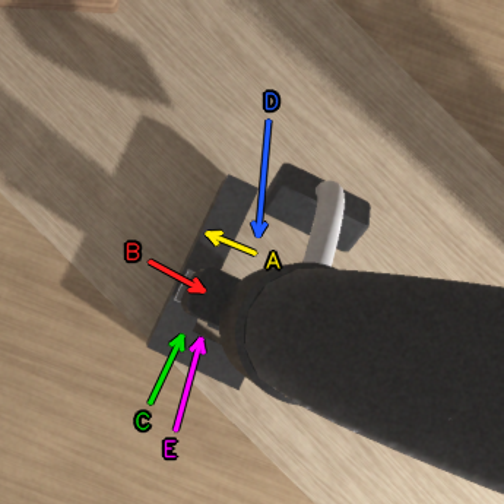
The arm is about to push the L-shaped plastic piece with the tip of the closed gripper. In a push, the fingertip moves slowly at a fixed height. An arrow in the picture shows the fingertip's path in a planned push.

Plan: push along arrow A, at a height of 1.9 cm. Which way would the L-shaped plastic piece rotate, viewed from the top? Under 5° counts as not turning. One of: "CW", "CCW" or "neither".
CCW

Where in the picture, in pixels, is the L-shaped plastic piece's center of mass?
(203, 291)

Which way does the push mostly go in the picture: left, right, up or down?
left
